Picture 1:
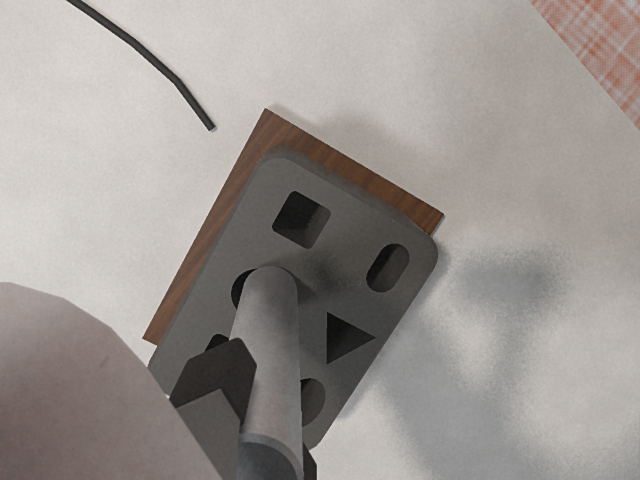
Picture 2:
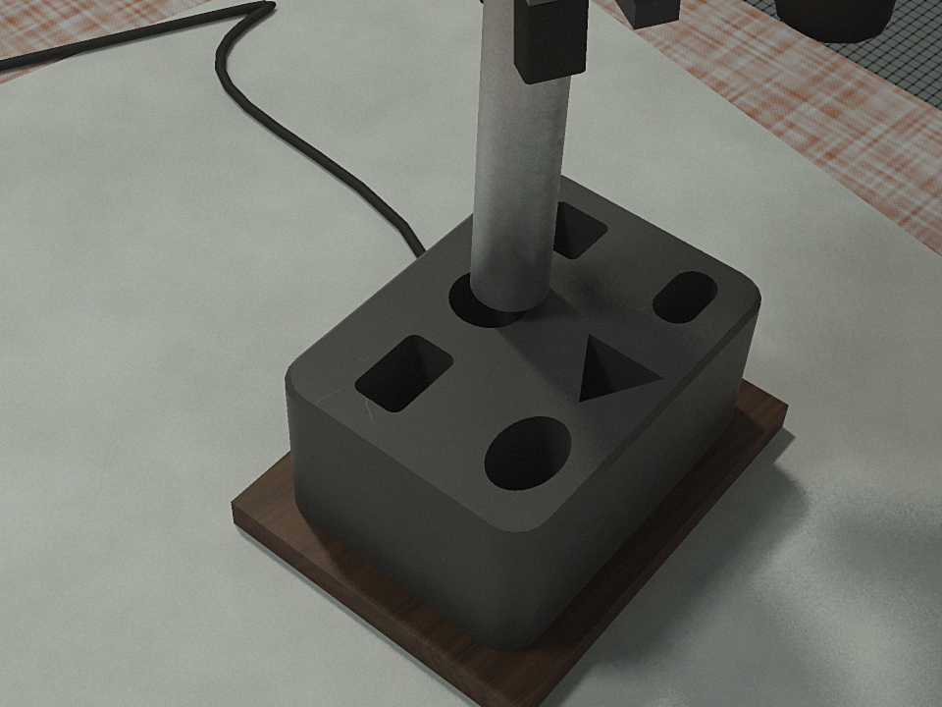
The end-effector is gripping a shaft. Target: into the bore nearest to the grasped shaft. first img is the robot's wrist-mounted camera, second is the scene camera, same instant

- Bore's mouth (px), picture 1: (258, 294)
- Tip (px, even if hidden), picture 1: (270, 290)
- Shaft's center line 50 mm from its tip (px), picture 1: (263, 351)
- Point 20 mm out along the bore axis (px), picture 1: (254, 314)
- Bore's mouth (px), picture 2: (489, 298)
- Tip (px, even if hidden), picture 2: (509, 285)
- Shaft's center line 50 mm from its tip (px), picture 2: (520, 136)
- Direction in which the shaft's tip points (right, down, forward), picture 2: [-0.04, 0.66, 0.75]
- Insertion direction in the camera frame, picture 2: [-0.04, 0.67, 0.74]
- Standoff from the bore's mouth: 3 mm
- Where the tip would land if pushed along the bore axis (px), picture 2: (508, 293)
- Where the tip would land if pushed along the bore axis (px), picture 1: (270, 288)
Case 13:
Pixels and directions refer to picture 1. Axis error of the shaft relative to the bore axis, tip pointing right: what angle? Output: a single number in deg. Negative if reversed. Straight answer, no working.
0
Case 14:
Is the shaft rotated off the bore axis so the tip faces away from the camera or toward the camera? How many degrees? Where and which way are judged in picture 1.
0 deg
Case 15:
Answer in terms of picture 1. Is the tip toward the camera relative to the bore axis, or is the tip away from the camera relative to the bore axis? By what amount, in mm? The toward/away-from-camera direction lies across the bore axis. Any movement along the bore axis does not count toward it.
Toward, 3 mm
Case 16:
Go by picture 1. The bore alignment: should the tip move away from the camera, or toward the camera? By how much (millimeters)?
Away, 3 mm
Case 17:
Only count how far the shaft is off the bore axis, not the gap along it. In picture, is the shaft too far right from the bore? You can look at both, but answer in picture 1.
Yes
